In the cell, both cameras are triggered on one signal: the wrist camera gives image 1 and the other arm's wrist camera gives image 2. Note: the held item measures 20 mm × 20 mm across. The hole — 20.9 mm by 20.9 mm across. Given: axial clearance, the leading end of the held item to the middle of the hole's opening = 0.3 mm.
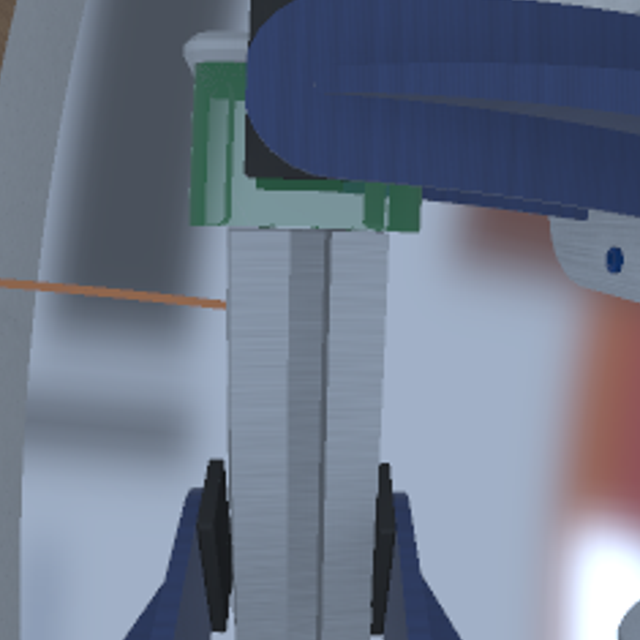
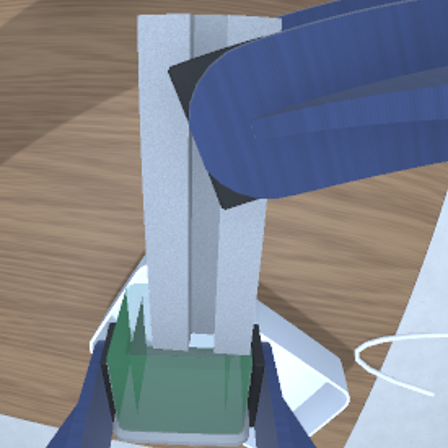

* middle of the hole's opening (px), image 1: (300, 226)
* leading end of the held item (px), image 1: (301, 229)
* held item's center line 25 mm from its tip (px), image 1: (298, 404)
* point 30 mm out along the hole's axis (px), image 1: (293, 425)
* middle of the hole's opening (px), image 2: (182, 321)
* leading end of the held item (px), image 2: (205, 321)
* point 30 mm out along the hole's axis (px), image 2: (181, 195)
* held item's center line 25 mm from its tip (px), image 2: (208, 219)
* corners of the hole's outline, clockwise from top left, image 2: (142, 293), (228, 296), (230, 355), (128, 352)
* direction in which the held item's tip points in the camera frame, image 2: [-0.02, 0.76, 0.65]
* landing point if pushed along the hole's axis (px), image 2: (205, 322)
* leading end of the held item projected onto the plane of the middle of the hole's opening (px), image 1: (301, 227)

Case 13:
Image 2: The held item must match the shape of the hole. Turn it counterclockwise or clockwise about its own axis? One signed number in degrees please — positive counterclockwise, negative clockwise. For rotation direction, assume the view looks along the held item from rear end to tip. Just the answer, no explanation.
4

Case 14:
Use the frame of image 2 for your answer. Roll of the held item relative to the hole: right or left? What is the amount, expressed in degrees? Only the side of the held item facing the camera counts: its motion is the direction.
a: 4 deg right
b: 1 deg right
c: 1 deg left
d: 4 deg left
d

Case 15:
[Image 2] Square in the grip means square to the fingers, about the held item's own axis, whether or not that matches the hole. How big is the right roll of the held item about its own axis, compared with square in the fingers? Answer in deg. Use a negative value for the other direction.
-9

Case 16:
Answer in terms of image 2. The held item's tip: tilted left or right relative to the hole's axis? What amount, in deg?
0 deg

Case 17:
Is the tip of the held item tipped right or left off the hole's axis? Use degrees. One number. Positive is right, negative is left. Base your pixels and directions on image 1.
-1

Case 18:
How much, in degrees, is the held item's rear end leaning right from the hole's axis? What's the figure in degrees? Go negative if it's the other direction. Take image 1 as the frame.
1
